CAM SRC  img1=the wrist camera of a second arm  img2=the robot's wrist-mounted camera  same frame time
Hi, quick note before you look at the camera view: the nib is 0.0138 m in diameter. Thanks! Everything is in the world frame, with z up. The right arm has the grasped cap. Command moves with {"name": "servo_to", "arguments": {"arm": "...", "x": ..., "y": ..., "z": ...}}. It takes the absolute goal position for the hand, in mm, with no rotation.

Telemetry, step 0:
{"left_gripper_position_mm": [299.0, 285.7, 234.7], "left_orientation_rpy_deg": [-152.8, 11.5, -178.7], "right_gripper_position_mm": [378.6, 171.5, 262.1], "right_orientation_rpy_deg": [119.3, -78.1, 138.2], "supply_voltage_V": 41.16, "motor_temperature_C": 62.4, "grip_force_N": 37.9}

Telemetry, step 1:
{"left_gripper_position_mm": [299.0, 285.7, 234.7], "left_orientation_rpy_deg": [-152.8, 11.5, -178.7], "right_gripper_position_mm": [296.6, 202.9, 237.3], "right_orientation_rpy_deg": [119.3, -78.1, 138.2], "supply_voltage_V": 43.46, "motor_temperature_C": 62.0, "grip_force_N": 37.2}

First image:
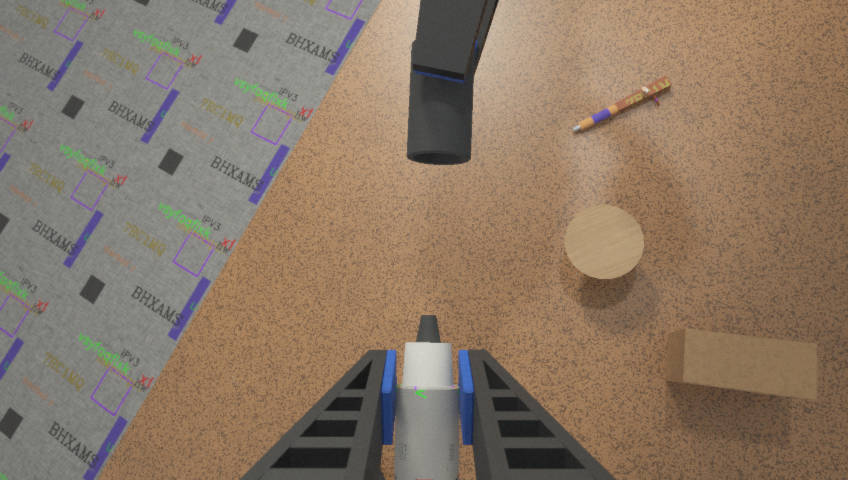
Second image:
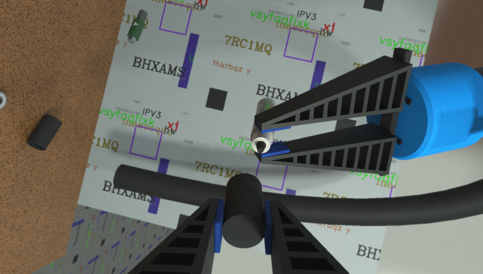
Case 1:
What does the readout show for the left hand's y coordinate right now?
285.7

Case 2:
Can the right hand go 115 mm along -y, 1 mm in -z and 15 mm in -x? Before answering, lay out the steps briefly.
Now at [296.6, 202.9, 237.3]
Move by [-15.0, -115.0, -1.0]
x: 296.6 - 15.0 = 281.6
y: 202.9 - 115.0 = 87.9
z: 237.3 - 1.0 = 236.3
So: {"name": "servo_to", "arguments": {"arm": "right", "x": 281.6, "y": 87.9, "z": 236.3}}
